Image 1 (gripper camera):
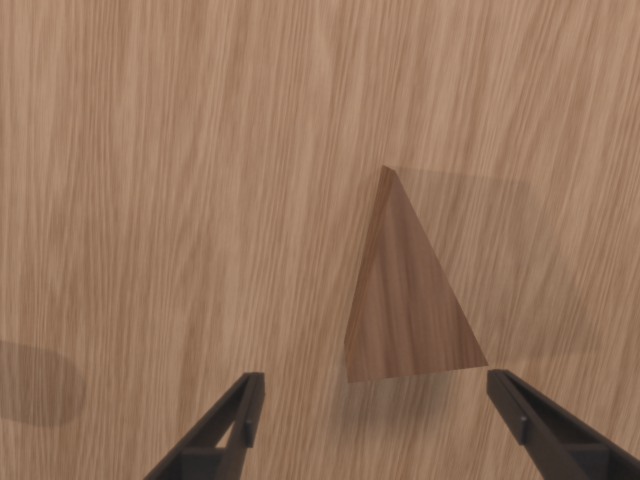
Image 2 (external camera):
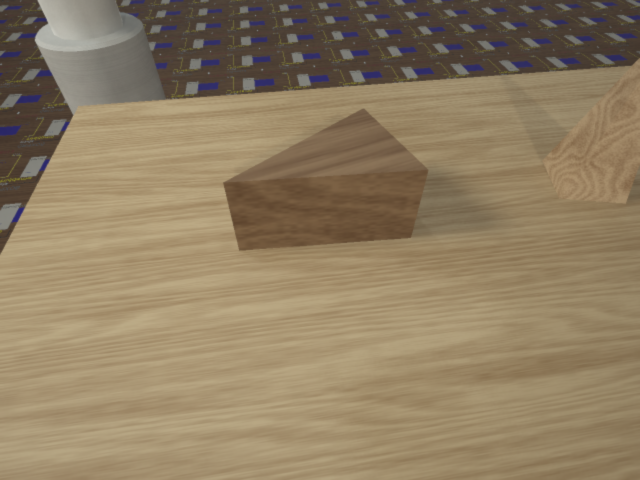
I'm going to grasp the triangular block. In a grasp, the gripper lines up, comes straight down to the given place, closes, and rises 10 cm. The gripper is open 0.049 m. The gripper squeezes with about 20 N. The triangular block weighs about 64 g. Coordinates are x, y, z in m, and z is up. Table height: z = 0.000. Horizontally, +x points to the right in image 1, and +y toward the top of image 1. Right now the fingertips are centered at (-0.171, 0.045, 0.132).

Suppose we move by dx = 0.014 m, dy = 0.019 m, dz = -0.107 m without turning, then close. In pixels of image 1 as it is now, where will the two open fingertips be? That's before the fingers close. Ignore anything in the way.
(327, 221) and (443, 219)

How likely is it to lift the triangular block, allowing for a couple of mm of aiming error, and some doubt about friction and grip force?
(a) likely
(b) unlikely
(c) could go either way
a
